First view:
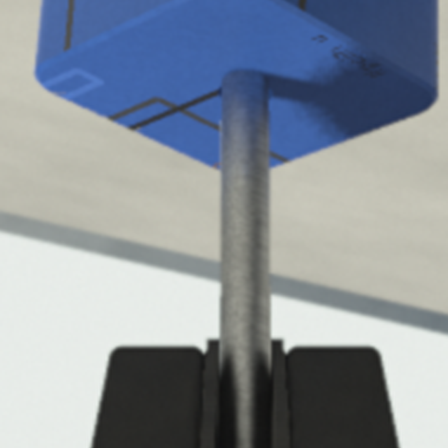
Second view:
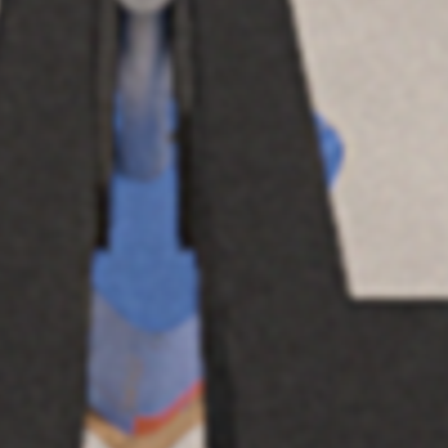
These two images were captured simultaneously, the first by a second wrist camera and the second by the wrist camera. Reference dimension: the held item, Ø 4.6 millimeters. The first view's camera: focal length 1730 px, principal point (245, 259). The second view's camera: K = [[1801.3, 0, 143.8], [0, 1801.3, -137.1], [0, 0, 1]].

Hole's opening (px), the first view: (245, 92)
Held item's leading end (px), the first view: (245, 83)
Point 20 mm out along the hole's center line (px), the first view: (235, 286)
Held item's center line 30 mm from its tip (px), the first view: (245, 379)
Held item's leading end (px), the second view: (144, 161)
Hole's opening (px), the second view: (144, 137)
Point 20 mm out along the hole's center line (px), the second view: (153, 51)
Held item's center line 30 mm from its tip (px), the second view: (144, 44)
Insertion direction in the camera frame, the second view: [-0.04, 0.52, 0.85]
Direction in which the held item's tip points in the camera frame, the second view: [0.00, 0.48, 0.88]
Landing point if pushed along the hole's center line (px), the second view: (144, 162)
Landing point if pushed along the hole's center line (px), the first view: (245, 80)

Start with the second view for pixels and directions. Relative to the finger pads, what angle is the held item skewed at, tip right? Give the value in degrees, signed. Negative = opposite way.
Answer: 0

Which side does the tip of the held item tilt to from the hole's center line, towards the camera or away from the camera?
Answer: Away

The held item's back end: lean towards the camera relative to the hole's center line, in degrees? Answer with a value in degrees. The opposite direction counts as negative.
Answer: 3

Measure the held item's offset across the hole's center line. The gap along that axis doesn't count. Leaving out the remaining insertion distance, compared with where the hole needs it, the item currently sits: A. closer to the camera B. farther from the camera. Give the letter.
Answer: A

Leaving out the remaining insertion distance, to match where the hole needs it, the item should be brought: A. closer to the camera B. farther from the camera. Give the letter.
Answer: B

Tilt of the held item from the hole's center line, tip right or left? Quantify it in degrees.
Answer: Right, 2 degrees

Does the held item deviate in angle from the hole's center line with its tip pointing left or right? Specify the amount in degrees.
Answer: Right, 2 degrees

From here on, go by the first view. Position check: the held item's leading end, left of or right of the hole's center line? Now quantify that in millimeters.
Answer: Left, 0.1 mm
